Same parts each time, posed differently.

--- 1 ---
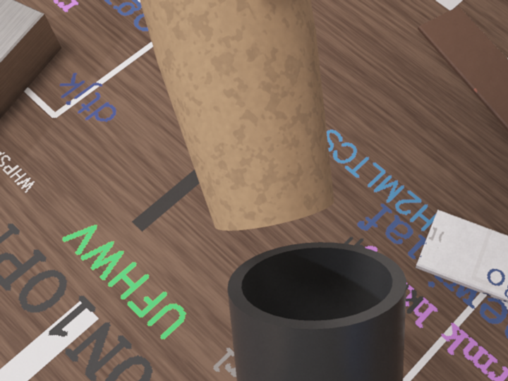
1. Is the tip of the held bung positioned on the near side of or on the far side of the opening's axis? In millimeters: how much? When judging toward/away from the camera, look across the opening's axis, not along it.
2.9 mm to the far side
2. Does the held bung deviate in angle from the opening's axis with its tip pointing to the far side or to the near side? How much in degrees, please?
12° to the near side

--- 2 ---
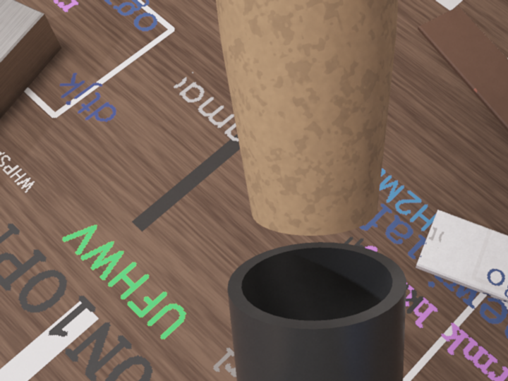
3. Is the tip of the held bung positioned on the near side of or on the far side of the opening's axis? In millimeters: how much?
0.0 mm
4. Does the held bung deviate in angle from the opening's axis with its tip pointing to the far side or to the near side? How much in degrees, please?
0°

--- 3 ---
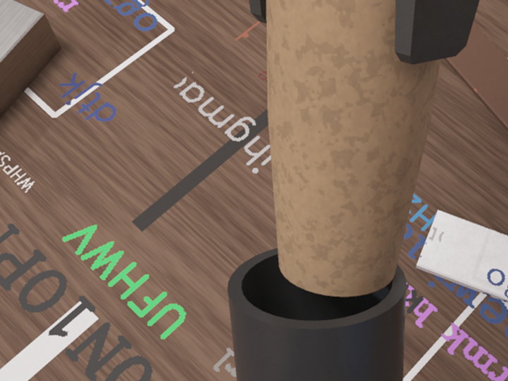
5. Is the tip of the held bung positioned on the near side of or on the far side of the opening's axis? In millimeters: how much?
2.7 mm to the far side
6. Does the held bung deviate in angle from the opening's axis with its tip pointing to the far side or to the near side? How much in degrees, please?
3° to the far side

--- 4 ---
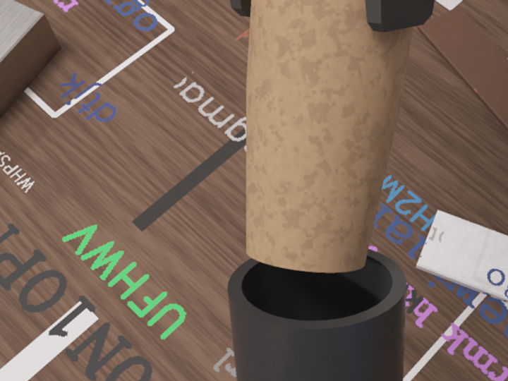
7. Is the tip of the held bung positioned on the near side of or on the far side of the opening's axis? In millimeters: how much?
1.6 mm to the far side
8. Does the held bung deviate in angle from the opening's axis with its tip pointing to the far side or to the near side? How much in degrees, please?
14° to the near side

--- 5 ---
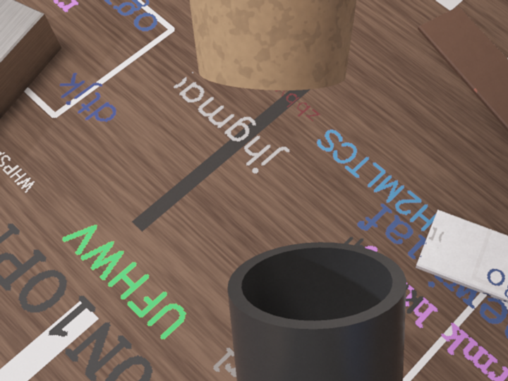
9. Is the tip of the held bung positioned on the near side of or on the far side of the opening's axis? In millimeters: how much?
3.8 mm to the near side
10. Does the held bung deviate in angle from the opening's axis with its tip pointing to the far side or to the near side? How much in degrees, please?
0°

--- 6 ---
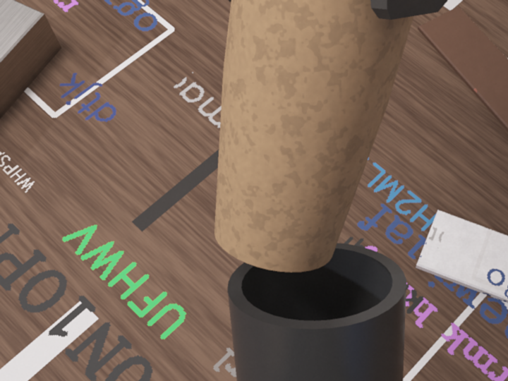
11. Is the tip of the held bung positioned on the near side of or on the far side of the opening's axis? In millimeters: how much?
2.5 mm to the far side
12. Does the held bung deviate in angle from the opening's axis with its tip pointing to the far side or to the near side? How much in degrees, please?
3° to the far side
